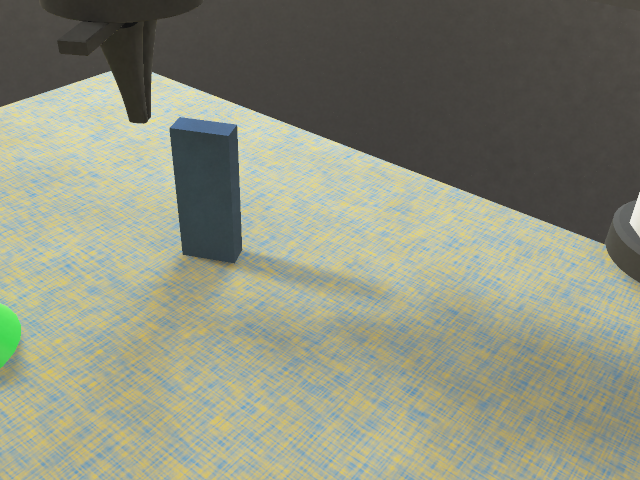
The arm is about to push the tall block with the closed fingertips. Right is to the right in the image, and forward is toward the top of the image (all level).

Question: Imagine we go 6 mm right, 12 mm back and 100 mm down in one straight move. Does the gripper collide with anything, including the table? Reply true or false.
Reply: true
